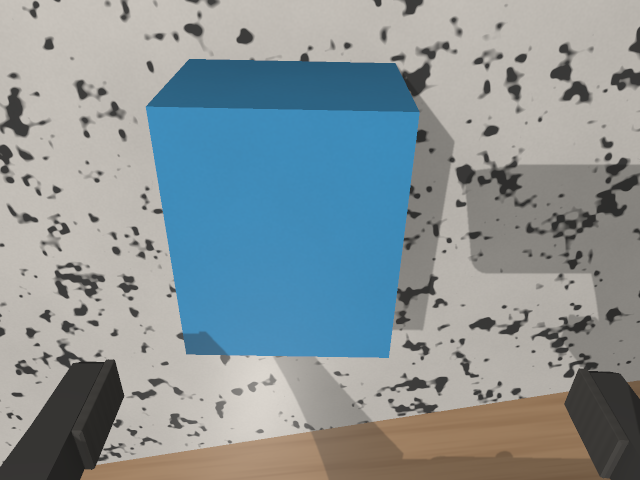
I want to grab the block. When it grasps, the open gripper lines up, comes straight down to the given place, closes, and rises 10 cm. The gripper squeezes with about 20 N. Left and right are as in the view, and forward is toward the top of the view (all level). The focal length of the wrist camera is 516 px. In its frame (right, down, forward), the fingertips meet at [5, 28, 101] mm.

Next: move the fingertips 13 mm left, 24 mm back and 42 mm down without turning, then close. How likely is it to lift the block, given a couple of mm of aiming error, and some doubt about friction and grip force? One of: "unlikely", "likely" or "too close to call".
too close to call
